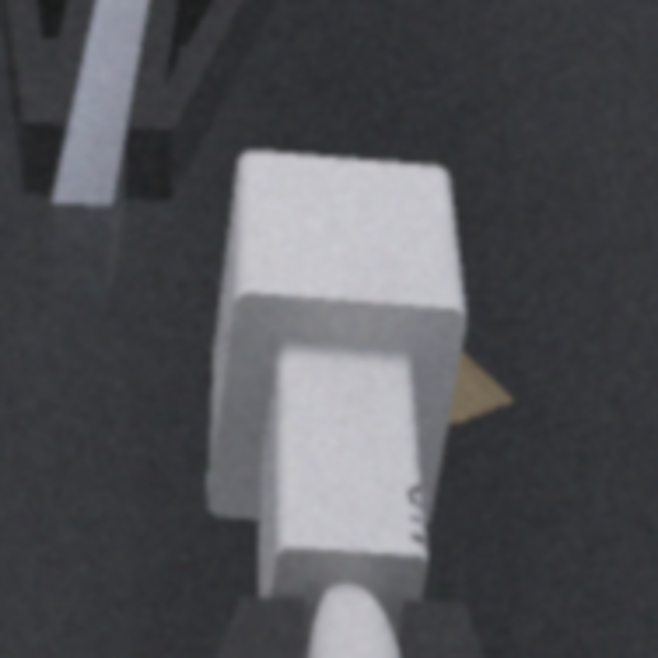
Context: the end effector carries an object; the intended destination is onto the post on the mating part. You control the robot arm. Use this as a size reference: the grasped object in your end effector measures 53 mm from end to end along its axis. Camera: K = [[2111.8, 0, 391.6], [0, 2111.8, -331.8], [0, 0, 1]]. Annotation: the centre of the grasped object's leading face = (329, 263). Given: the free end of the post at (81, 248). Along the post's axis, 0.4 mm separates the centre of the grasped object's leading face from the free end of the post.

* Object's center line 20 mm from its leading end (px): (336, 456)
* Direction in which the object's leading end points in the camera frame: [-0.05, -0.38, 0.92]
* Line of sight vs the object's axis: 38°
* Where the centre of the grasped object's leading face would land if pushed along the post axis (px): (329, 260)

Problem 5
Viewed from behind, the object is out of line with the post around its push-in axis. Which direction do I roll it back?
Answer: Counterclockwise

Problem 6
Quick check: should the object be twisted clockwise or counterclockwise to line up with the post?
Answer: counterclockwise

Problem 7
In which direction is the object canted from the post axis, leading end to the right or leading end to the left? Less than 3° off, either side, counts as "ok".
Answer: ok

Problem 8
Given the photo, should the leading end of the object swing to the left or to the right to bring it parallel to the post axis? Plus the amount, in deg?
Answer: 2° right

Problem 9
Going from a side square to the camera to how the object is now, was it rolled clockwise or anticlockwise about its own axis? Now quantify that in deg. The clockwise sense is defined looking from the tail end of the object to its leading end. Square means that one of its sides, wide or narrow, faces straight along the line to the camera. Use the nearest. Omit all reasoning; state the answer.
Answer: 9° clockwise
